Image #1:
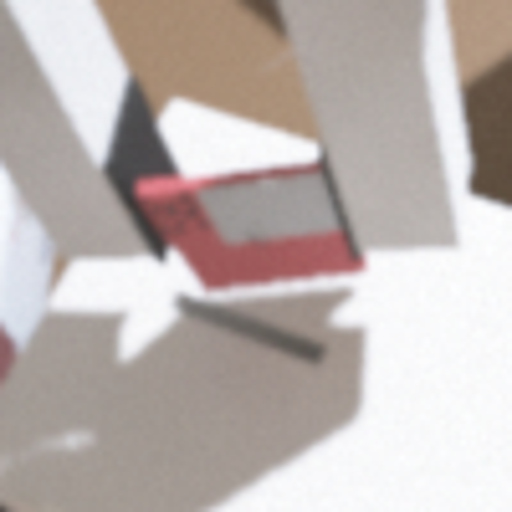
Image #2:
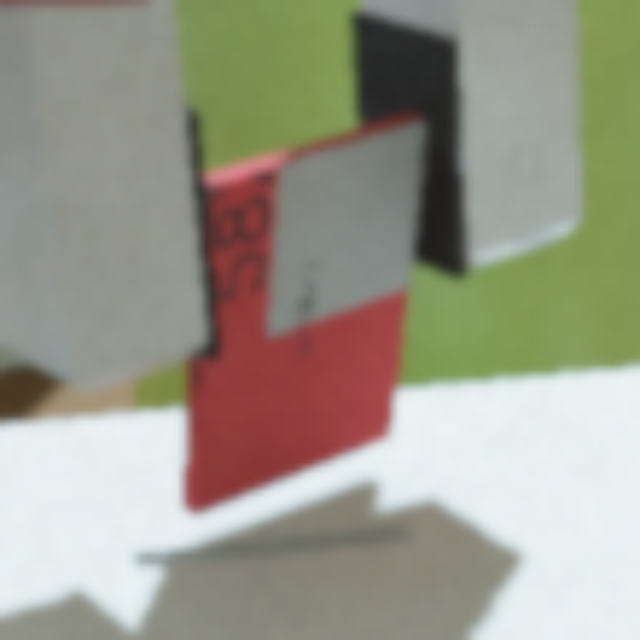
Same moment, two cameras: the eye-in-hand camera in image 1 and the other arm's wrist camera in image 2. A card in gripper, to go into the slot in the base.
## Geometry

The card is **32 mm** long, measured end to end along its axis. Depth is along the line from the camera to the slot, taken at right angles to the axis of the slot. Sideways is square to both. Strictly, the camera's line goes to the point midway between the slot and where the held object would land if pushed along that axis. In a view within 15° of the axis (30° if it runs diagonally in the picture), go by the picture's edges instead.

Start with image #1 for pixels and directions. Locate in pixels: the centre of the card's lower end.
(286, 277)

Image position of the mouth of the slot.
(245, 326)

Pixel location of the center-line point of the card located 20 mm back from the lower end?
(256, 219)

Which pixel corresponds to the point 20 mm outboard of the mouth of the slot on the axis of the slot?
(212, 257)

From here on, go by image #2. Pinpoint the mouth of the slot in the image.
(272, 546)

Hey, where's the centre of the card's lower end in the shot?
(288, 474)

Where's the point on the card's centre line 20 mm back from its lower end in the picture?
(304, 276)

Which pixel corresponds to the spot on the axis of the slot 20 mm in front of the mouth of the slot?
(274, 335)

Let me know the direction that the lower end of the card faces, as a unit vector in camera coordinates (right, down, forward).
[-0.06, 0.82, 0.57]

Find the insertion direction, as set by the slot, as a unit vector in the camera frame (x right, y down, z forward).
[0.00, 0.88, 0.48]

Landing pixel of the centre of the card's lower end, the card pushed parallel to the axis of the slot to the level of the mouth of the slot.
(288, 503)

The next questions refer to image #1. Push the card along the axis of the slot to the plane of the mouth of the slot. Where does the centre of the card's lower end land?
(290, 287)

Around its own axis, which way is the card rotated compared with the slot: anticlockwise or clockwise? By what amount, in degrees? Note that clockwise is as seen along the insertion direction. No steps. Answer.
28.2 deg anticlockwise

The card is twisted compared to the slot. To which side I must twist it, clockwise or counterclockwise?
Clockwise

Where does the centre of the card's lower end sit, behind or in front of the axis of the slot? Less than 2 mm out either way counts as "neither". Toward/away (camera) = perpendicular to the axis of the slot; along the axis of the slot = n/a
behind

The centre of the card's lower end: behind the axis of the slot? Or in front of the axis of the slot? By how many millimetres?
3 mm behind

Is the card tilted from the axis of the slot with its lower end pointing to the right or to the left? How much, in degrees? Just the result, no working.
3.5 deg right

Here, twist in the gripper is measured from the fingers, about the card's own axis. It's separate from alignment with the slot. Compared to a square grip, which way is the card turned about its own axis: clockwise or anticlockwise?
anticlockwise

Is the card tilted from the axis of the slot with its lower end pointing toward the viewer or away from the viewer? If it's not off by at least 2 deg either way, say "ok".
away

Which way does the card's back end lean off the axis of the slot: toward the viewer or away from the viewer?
toward
